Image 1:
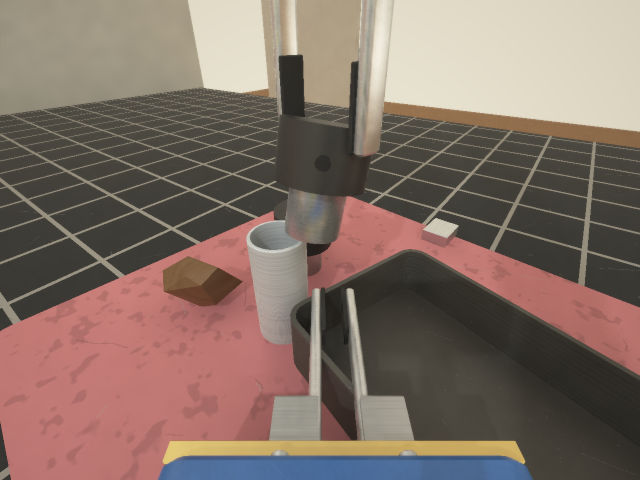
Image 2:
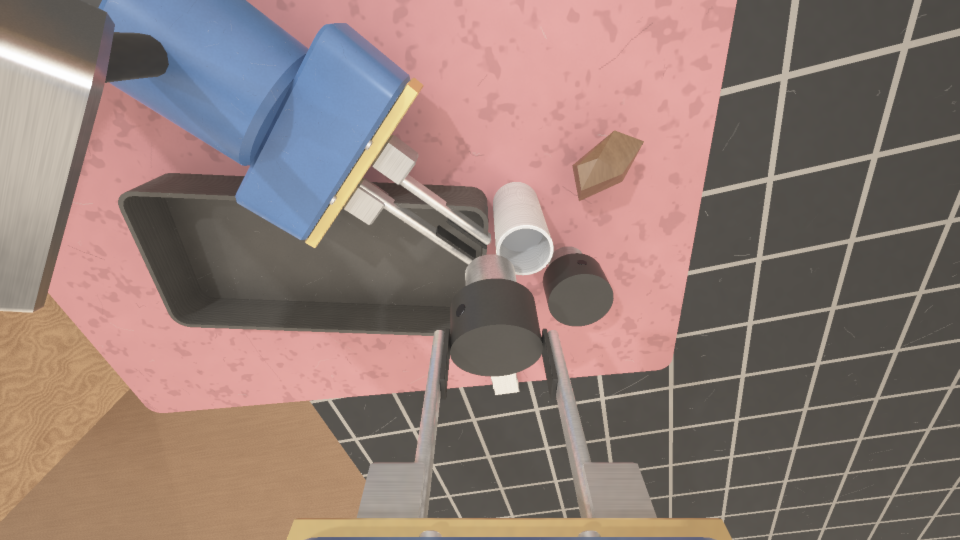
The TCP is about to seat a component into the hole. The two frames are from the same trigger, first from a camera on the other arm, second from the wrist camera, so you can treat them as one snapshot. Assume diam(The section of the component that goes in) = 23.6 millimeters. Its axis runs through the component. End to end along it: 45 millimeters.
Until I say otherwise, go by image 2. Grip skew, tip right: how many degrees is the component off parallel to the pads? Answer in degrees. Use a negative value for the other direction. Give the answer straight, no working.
-2.3
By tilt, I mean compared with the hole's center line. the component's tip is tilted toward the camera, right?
yes
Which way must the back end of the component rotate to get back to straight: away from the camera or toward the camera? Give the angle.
Toward the camera, 13.7°
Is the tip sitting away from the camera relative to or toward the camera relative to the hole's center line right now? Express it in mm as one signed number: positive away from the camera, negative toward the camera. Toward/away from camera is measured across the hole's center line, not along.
+5.3
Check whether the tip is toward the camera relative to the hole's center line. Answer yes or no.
No
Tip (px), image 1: (311,233)
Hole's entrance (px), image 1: (276,234)
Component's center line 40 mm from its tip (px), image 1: (326,136)
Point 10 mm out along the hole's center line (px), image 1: (274,215)
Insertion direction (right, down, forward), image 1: [0.00, 0.84, 0.55]
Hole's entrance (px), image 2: (524,251)
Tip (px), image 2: (489,271)
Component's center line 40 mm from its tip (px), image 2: (495,342)
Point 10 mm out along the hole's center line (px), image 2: (526,262)
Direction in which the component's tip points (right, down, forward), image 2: [-0.04, -0.71, 0.70]
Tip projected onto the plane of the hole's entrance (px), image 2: (489,265)
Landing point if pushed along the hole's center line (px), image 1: (311,244)
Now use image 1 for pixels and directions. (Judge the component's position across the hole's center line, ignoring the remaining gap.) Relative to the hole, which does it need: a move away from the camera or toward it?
away
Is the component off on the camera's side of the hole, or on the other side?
the camera's side
